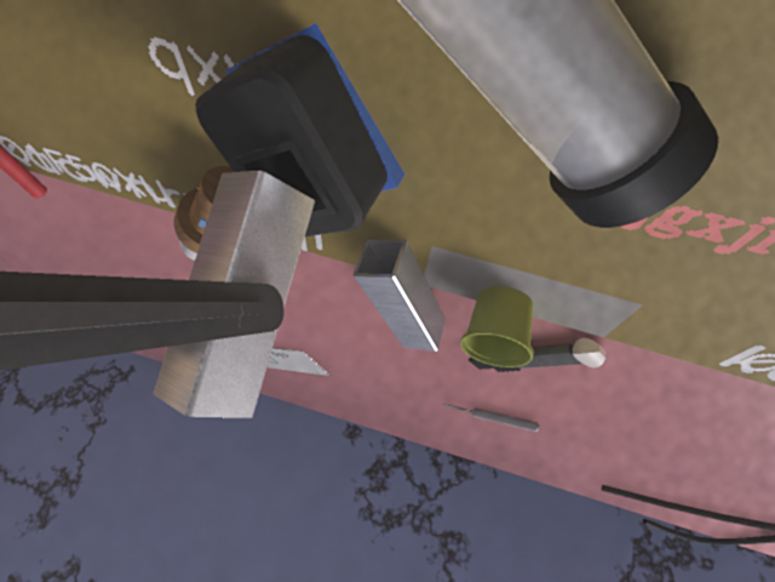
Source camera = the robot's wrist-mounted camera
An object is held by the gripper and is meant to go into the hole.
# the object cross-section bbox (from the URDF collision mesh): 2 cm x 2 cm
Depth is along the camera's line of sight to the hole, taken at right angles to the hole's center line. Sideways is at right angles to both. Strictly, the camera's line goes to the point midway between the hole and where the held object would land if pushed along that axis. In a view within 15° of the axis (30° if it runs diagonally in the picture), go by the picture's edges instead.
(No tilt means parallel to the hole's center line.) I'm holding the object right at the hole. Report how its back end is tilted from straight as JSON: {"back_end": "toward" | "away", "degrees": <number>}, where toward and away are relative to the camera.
{"back_end": "away", "degrees": 23.3}
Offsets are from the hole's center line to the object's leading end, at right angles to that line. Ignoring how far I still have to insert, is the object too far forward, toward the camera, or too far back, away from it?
It's too far forward.
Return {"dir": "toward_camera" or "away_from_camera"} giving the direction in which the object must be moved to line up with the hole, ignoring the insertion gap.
{"dir": "away_from_camera"}
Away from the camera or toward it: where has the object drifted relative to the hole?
Toward it
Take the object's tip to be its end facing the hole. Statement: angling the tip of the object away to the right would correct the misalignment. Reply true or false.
true
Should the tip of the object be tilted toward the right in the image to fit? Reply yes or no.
yes
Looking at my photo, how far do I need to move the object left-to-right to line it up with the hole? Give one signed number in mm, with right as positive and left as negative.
+3.2 mm
